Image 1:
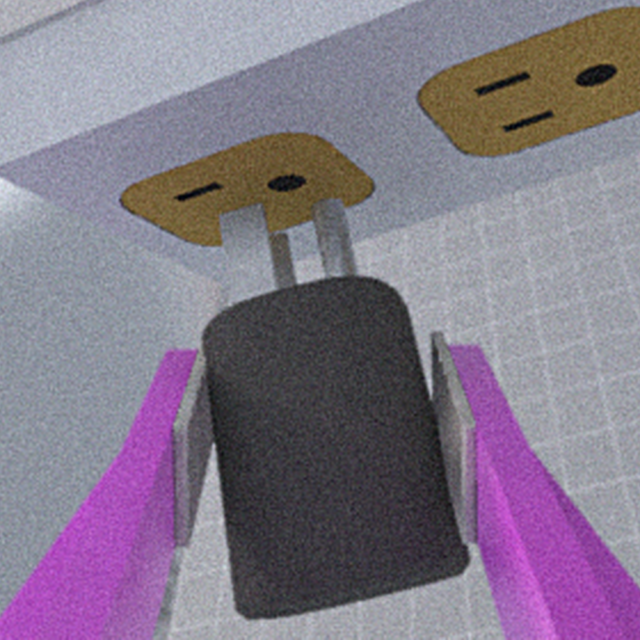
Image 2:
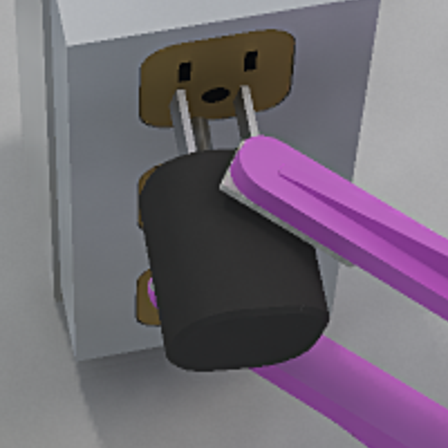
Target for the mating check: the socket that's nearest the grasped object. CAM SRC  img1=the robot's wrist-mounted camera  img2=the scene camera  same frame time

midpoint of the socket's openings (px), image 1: [251, 195]
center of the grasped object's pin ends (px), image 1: [287, 213]
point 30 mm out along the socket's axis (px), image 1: [275, 410]
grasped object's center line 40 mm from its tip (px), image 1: [344, 515]
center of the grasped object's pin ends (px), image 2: [202, 106]
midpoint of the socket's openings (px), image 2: [216, 80]
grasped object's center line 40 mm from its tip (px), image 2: [240, 299]
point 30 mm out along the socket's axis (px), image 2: [250, 219]
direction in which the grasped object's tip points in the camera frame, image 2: [-0.18, -0.84, 0.50]
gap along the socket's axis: 3.0 mm
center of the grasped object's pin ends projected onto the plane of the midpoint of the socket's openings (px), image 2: [199, 92]
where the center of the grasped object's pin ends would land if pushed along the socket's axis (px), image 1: [285, 194]

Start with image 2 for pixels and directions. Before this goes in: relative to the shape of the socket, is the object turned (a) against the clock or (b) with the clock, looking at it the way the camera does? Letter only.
b

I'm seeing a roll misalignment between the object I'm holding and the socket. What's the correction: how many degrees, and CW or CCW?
11° CCW

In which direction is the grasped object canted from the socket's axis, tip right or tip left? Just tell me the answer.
right

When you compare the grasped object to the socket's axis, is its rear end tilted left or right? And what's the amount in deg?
left, 2 degrees

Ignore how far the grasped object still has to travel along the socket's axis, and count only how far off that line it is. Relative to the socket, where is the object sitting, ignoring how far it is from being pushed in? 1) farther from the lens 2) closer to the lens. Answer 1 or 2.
1

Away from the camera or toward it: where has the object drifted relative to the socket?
Away from it

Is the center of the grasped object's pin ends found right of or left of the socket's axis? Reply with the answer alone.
left

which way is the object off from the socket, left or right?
left

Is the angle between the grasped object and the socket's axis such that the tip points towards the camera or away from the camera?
towards

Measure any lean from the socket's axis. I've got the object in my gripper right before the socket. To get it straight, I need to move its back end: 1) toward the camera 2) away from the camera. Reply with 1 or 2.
1
